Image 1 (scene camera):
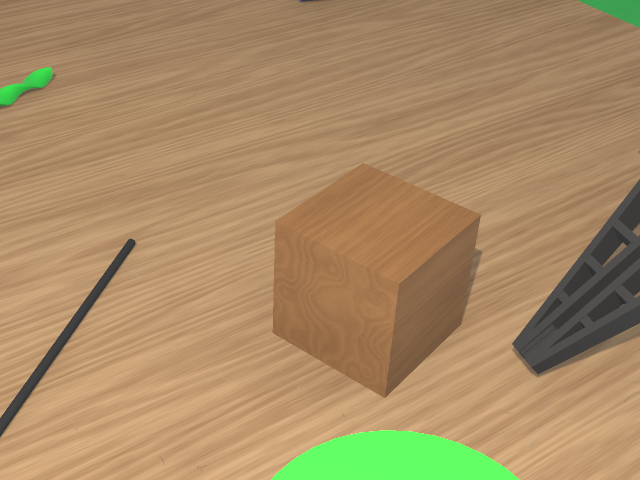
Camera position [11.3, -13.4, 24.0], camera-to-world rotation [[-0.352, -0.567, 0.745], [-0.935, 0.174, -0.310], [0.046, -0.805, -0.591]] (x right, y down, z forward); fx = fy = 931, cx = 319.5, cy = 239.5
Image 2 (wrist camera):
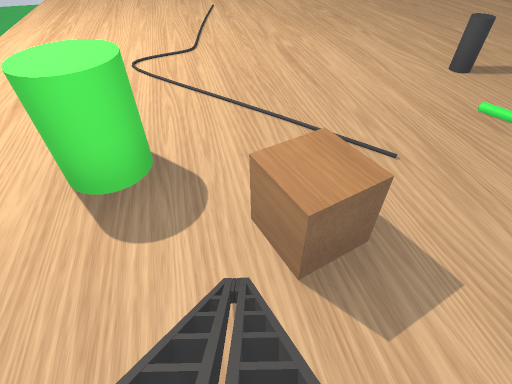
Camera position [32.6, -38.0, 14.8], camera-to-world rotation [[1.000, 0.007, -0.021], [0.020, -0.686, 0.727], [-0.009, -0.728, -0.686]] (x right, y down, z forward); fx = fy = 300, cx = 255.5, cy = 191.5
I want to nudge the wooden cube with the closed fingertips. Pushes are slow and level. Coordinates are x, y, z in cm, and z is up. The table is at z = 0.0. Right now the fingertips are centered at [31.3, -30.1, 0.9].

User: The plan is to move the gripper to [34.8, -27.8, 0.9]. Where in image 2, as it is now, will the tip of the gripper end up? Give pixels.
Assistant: [299, 247]

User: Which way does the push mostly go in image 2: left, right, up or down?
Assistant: right

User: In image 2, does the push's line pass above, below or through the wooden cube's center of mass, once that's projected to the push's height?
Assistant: Below it

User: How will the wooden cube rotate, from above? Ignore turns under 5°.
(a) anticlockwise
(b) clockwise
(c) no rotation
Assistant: a
